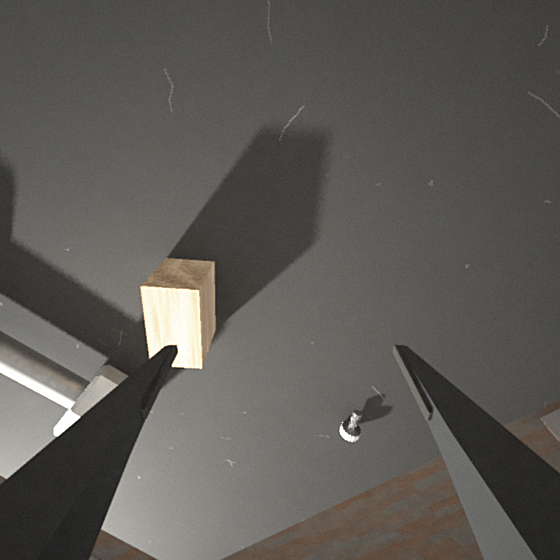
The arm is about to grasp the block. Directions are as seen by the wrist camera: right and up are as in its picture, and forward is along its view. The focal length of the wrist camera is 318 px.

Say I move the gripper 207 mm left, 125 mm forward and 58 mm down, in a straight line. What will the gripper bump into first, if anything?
The dumbbell

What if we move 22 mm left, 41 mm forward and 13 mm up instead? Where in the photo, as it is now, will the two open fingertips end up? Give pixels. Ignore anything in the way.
(163, 311) and (331, 311)

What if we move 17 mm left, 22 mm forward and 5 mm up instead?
(158, 330) and (345, 330)

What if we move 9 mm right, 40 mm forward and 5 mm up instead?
(214, 325) and (383, 325)

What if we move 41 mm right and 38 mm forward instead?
(268, 333) and (439, 334)
